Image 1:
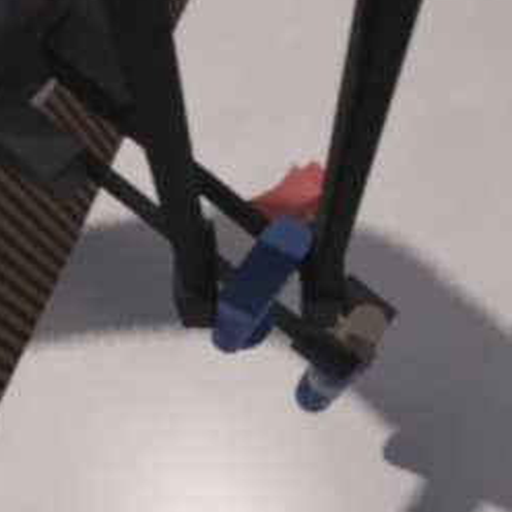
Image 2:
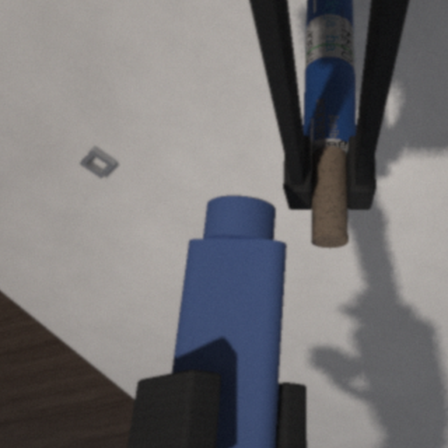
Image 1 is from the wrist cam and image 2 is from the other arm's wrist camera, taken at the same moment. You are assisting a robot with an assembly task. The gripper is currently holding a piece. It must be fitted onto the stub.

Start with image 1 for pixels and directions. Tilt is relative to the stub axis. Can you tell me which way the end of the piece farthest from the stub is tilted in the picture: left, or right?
Right
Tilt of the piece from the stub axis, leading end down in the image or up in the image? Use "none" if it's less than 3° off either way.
Up
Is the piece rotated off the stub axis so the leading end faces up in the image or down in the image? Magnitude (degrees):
5° up
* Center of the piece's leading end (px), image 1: (242, 321)
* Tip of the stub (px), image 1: (367, 323)
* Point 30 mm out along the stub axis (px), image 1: (393, 290)
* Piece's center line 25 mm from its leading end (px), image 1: (250, 302)
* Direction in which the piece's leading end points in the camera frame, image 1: [-0.13, 0.18, 0.97]
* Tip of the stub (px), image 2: (329, 242)
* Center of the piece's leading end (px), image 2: (242, 206)
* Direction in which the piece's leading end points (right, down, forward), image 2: [0.02, -0.94, 0.34]
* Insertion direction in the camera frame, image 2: [0.00, -0.90, 0.43]
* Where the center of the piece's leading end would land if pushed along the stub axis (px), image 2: (242, 202)
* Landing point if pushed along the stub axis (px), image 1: (241, 321)
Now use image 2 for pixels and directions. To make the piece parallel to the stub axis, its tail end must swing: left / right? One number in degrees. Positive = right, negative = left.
1
